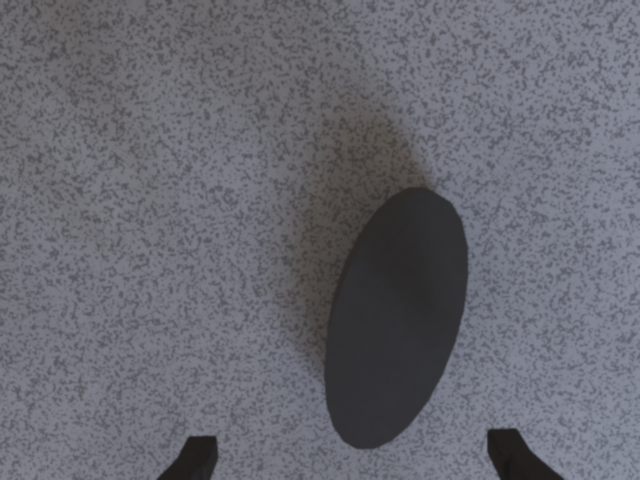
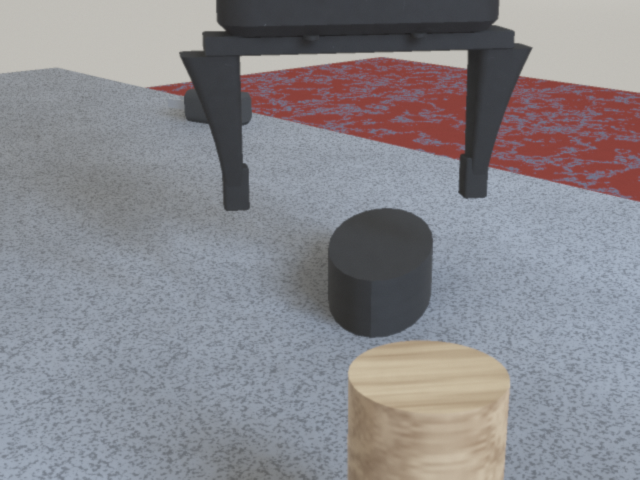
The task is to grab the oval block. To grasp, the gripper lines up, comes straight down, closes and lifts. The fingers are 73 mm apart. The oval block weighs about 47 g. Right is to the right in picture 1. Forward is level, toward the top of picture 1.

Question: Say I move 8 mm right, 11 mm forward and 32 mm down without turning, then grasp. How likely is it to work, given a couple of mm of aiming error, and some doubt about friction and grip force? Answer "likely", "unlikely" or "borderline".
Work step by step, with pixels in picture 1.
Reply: Open fingertips: (262, 363) and (487, 356)
Their height above the table: 12 mm
Way in: clear.
The fingers overlap it by 9 mm from their tips.
Width at the pads: 37 mm
Once gripped, the pads press on it about 10° from head-on.
Weight: about 47 g
Center of mass: (391, 316), 15 mm horizontally from the middle of where it's gripped
The pads can hold that.
Answer: likely

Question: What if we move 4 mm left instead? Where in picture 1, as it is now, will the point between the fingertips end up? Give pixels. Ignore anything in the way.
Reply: (334, 443)
